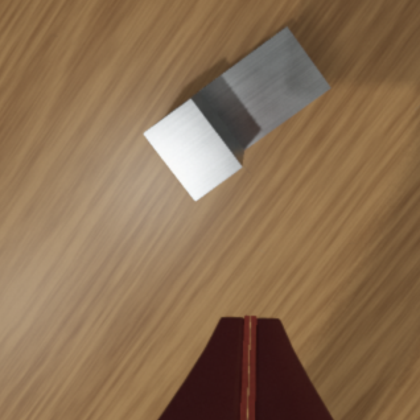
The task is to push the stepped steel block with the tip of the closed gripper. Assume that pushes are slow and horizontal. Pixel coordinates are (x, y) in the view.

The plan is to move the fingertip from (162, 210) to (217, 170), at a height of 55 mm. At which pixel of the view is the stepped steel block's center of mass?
(225, 119)

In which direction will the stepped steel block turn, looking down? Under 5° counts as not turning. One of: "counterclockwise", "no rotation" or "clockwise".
counterclockwise
